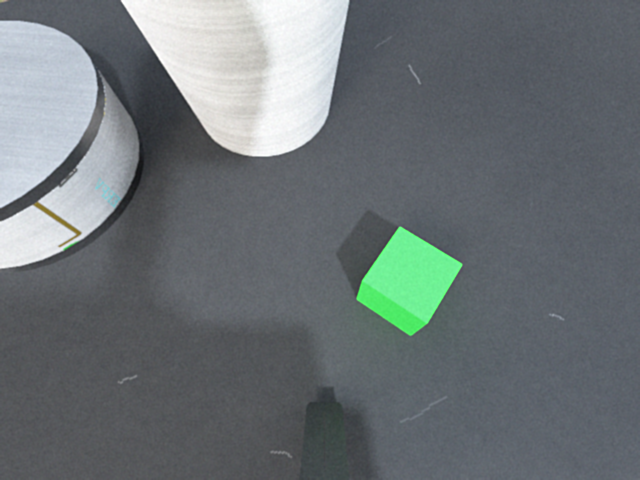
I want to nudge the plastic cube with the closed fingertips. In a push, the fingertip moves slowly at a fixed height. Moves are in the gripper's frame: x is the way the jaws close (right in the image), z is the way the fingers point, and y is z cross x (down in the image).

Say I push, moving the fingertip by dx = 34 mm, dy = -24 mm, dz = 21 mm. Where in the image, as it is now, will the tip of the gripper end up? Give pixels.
(426, 303)

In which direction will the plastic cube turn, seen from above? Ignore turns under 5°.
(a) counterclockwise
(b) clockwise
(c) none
a
